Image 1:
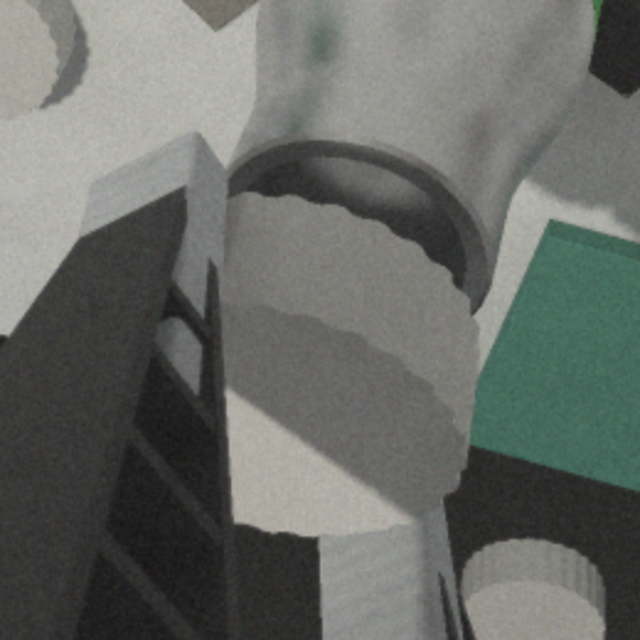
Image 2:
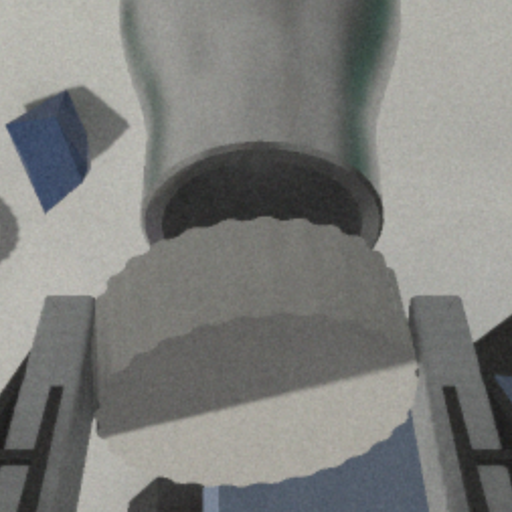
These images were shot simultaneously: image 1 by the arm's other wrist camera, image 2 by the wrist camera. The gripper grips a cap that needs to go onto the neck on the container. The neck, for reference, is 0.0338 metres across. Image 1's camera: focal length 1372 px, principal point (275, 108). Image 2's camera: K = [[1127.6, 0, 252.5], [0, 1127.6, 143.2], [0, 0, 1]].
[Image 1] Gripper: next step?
Swing the cap's rear end 5 degrees to the left and 4 degrees toward the viewer, pivoting on its leading end. Move the cap 3 mm to the right. Then slide it straight on.
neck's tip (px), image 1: (347, 250)
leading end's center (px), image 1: (293, 322)
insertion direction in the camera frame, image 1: [0.27, -0.60, 0.75]
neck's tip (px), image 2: (262, 227)
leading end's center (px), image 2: (246, 315)
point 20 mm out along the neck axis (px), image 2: (263, 351)
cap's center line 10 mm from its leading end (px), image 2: (255, 381)
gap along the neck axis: 13 mm
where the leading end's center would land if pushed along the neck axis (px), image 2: (247, 237)
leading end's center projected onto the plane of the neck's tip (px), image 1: (323, 241)
